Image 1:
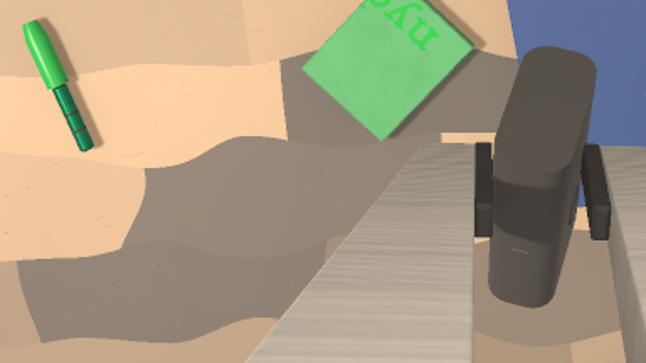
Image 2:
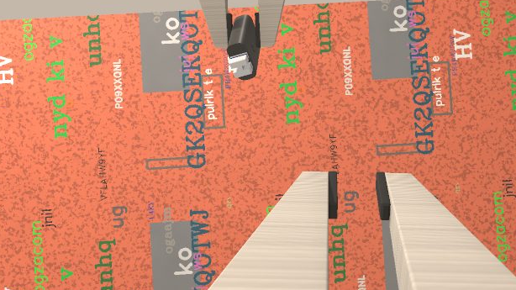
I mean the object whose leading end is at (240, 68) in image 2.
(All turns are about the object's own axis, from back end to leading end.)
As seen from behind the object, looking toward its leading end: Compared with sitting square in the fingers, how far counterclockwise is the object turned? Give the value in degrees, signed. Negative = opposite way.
-15.5

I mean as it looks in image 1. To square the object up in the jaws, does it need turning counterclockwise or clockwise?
counterclockwise

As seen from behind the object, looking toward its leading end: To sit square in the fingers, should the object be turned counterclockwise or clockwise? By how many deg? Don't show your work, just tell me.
15.5 deg counterclockwise

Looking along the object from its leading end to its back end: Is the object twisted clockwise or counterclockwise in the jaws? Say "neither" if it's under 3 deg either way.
counterclockwise
